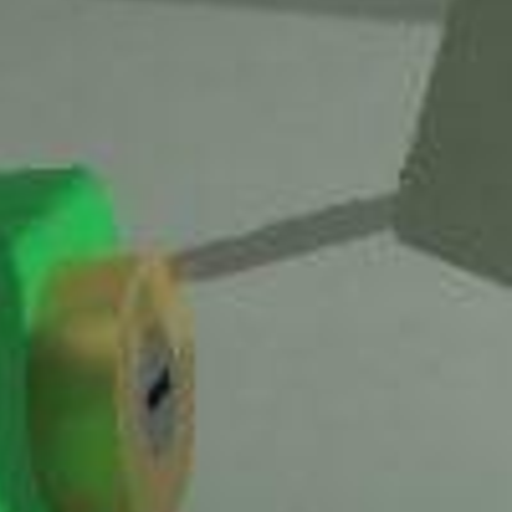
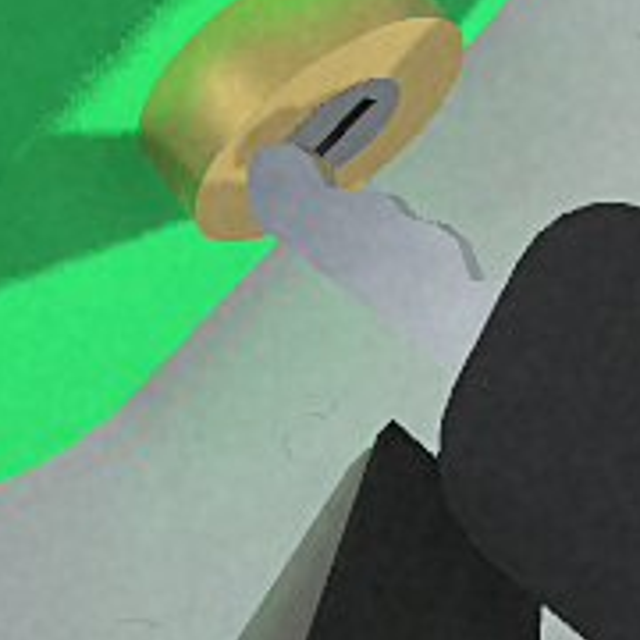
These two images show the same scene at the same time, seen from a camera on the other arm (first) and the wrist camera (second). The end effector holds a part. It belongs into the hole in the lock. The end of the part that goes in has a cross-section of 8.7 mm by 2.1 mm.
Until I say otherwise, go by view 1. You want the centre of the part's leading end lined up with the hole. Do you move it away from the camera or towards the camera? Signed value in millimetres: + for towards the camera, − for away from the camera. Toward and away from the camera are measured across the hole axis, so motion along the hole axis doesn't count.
-6

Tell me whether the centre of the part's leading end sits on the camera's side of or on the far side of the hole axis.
camera's side

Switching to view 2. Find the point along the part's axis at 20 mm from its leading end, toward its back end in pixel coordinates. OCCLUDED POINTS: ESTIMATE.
x=428, y=277

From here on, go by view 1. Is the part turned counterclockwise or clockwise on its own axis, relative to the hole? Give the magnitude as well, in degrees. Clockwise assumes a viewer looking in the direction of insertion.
0°

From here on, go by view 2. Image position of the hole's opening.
x=337, y=132

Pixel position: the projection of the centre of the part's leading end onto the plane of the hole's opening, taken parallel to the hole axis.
x=241, y=133

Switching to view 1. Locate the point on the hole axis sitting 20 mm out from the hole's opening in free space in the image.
x=337, y=385

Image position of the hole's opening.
x=158, y=391

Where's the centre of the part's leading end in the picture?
x=167, y=270

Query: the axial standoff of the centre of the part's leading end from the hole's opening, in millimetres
3

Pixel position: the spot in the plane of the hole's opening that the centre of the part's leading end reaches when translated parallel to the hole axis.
x=139, y=271

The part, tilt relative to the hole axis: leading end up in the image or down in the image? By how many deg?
14° down

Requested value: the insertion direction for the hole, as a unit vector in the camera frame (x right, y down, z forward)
[-0.99, 0.05, 0.13]

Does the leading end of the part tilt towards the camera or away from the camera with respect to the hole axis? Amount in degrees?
15° towards

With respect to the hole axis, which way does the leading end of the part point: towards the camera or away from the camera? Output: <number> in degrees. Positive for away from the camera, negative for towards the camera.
-15

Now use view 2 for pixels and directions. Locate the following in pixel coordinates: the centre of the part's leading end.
x=261, y=160

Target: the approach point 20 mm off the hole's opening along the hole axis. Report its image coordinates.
x=463, y=291

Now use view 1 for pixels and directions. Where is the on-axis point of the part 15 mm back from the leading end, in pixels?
x=302, y=233
